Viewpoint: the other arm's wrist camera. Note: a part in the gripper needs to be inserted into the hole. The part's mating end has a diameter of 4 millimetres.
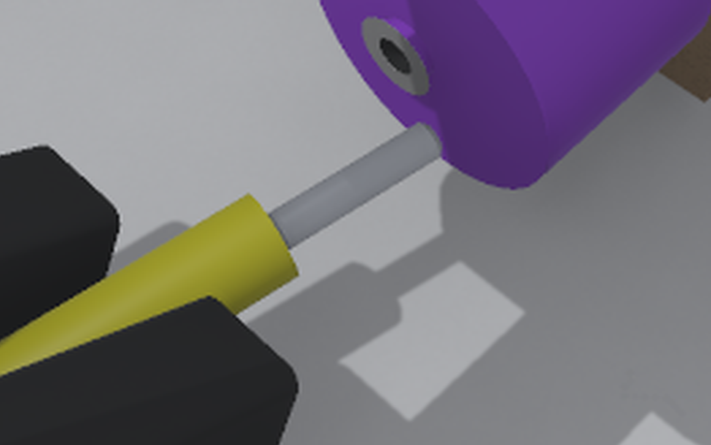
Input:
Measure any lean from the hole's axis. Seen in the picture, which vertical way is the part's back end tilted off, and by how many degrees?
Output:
Up, 9°
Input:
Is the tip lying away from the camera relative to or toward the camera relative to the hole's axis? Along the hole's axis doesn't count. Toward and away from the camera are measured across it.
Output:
toward
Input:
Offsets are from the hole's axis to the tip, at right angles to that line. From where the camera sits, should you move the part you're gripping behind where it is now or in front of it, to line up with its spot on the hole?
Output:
Behind
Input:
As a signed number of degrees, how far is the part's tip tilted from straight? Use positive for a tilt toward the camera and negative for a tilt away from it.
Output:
+9°
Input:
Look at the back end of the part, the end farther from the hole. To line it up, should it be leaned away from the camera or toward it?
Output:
Toward it
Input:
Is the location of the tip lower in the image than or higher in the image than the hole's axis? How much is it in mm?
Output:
9 mm lower
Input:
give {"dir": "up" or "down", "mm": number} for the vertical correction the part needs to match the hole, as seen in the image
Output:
{"dir": "up", "mm": 9}
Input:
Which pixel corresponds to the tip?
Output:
[434, 136]
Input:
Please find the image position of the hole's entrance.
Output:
[395, 56]
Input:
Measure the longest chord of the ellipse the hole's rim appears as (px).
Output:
45
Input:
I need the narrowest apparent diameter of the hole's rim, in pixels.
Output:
18
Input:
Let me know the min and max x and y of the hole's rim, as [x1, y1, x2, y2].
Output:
[379, 38, 411, 75]
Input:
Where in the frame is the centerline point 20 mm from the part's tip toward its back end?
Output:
[254, 246]
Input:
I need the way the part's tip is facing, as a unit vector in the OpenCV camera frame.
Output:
[0.81, -0.49, 0.32]
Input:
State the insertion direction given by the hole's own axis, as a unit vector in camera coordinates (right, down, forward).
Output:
[0.67, -0.58, 0.47]
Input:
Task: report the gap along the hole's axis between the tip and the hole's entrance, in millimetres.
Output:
5
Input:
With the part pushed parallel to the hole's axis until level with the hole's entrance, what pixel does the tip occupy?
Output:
[467, 108]
